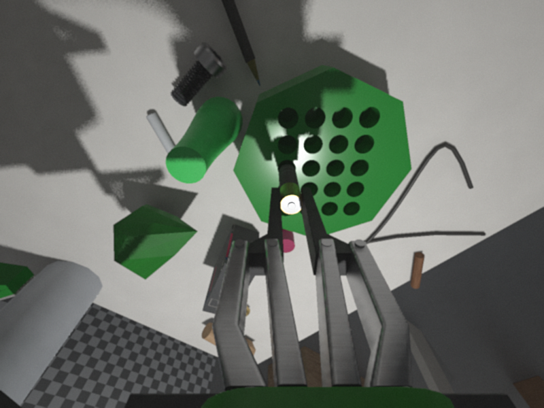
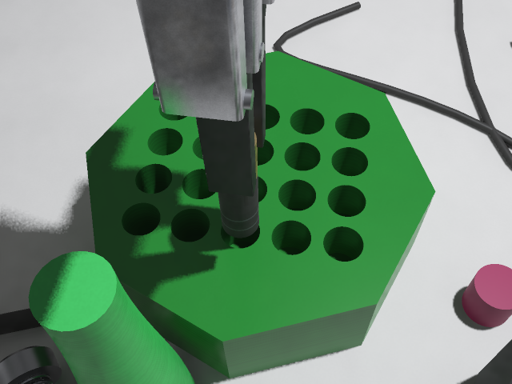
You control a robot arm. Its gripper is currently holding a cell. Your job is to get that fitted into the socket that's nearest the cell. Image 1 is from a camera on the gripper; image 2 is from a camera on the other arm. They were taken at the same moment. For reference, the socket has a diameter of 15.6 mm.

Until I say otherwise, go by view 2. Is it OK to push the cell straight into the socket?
Yes. It's lined up and straight, so slide it straight in.
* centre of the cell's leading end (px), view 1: x=287, y=172
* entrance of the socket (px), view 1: x=286, y=168
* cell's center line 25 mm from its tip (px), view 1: x=289, y=186
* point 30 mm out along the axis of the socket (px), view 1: x=288, y=185
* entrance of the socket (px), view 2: x=240, y=231
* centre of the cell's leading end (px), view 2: x=240, y=222
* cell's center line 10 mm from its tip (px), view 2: x=239, y=208
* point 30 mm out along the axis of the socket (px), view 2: x=236, y=187
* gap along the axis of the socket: 6.7 mm
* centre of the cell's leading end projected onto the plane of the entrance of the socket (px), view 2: x=241, y=231
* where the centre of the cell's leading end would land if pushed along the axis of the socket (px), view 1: x=286, y=169
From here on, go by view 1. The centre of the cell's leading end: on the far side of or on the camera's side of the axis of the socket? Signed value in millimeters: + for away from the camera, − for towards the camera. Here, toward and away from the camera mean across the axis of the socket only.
0.4
